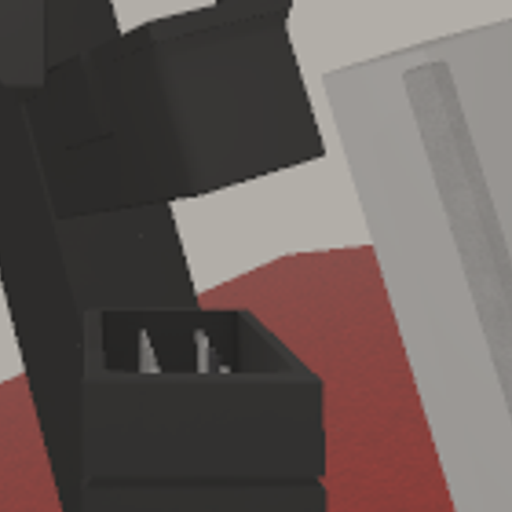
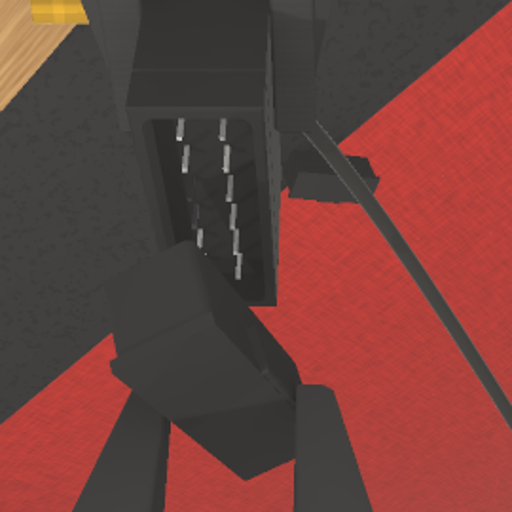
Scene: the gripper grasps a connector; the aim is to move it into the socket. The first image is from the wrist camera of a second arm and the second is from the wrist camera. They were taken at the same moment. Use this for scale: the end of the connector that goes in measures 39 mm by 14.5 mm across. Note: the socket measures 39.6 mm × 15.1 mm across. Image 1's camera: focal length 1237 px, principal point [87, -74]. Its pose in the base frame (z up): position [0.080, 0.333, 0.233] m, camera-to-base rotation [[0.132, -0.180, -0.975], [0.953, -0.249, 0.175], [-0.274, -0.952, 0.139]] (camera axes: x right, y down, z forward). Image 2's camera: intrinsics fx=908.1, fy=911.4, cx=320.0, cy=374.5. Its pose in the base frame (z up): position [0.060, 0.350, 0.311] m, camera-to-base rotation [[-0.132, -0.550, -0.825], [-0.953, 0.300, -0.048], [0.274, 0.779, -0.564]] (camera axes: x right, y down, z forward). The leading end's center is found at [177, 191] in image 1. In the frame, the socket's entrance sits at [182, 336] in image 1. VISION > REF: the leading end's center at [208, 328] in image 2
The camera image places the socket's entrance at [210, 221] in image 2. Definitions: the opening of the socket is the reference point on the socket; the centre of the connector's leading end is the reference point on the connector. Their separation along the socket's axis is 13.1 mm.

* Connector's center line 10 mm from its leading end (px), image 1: [149, 97]
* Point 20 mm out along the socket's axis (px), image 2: [201, 326]
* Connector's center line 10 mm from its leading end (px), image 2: [223, 380]
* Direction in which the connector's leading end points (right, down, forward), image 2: [-0.28, -0.80, 0.54]
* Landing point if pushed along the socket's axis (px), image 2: [214, 262]
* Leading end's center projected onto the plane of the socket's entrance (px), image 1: [178, 322]
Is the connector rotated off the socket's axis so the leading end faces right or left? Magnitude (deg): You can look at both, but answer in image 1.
16° right
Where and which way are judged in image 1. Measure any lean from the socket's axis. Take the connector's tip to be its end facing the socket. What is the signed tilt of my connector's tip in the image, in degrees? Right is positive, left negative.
16°
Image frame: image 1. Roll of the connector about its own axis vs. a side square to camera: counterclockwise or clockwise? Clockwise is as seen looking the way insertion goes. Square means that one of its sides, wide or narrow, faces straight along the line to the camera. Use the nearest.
Counterclockwise
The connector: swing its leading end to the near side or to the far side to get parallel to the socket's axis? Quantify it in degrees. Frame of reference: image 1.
1° to the near side
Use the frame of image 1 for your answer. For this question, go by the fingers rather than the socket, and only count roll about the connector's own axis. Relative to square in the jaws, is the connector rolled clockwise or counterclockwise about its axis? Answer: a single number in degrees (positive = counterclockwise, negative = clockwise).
21
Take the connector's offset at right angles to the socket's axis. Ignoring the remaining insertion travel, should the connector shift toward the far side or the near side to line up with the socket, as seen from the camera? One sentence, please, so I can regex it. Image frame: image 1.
It should shift toward the near side.
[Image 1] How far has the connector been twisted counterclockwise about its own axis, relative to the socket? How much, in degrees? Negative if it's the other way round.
21
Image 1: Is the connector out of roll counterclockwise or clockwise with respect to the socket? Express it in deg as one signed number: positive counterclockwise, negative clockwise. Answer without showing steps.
21
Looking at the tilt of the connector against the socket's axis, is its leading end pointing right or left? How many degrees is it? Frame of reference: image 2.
16° left
